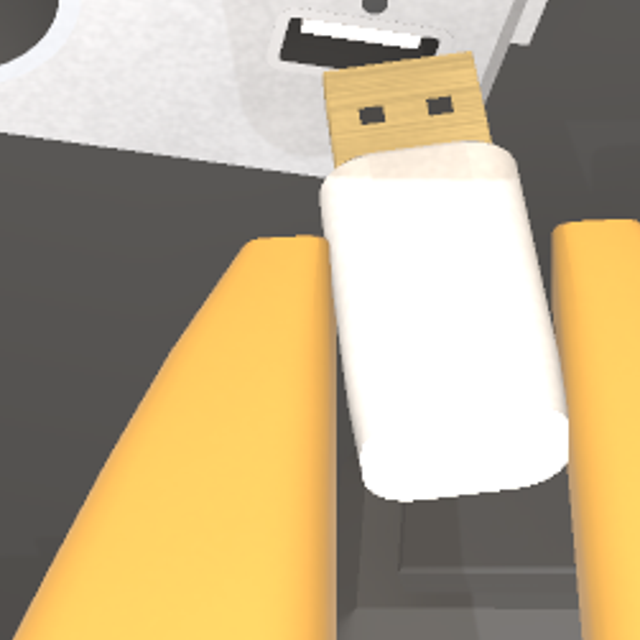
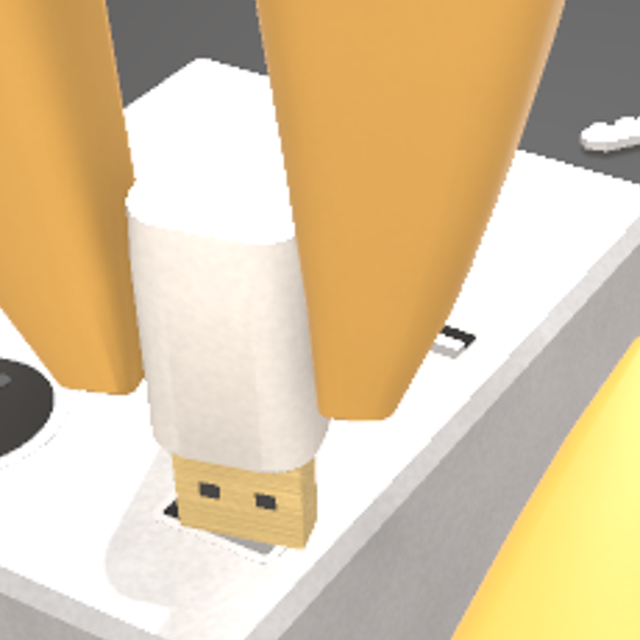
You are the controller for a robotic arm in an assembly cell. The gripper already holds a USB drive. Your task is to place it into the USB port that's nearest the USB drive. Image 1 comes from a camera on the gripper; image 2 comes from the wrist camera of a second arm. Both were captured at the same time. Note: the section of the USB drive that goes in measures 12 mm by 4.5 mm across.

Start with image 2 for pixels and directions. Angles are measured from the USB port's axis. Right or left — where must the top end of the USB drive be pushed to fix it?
It must be pushed to the left.
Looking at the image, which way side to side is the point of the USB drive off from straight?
Left
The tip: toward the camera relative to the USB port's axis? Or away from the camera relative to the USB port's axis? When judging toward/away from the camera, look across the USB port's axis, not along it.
Toward
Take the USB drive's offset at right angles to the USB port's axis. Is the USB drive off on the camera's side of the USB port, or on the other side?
the camera's side
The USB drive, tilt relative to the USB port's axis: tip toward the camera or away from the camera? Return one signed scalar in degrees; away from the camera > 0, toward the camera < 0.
4
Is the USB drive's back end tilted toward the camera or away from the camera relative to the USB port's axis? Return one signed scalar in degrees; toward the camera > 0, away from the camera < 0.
4
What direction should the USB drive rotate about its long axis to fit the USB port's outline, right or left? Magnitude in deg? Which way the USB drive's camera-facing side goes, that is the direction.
Left, 17°
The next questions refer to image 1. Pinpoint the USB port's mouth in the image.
(358, 49)
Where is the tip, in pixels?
(397, 79)
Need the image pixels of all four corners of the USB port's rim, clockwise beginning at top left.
(290, 16), (441, 38), (425, 81), (277, 60)
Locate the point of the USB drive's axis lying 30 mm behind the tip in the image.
(451, 376)
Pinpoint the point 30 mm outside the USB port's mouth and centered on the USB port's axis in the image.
(371, 339)
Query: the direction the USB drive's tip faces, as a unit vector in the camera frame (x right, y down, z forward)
[-0.05, -0.79, 0.61]
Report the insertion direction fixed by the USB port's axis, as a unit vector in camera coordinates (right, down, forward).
[0.03, -0.79, 0.62]
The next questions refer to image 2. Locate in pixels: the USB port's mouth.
(228, 519)
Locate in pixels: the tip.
(249, 522)
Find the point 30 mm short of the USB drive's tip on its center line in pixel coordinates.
(229, 266)
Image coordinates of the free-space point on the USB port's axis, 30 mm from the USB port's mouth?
(180, 257)
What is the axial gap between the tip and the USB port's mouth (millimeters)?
2 mm
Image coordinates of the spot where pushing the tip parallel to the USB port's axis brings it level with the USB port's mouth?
(251, 536)
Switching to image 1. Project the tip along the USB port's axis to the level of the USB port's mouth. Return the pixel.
(396, 63)
